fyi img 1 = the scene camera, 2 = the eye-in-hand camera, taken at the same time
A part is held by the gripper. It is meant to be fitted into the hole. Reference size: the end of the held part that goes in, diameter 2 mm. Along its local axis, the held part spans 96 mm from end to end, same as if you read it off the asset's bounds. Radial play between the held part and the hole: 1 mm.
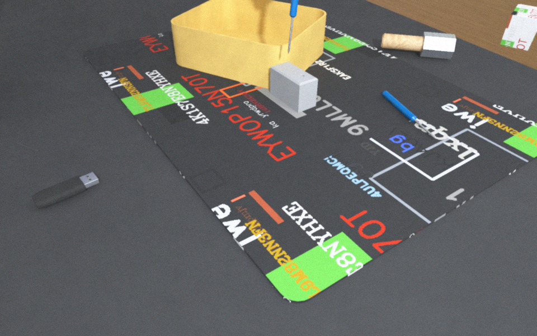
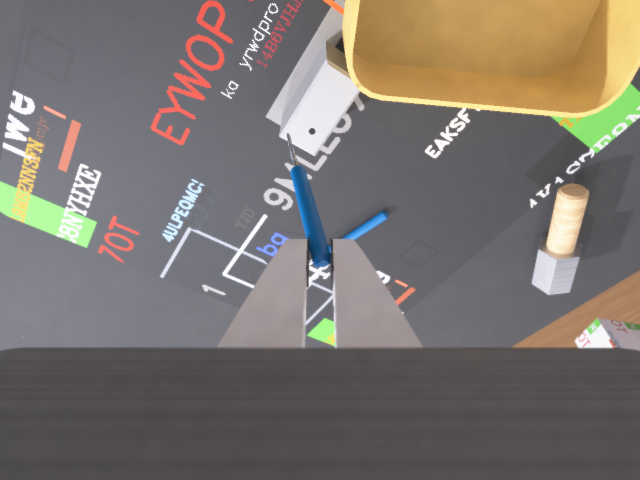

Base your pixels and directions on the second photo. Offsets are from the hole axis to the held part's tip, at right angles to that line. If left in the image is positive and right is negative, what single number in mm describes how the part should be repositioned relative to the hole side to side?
-13 mm

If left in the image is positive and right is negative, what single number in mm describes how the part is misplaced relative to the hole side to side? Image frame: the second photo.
+13 mm

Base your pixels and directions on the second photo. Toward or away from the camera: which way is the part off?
Toward the camera

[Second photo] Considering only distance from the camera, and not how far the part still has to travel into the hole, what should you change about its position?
Move it farther from the camera

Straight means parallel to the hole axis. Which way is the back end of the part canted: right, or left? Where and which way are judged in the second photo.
It's canted right.

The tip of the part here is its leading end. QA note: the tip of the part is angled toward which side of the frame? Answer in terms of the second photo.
Left

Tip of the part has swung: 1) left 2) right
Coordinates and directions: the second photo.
1
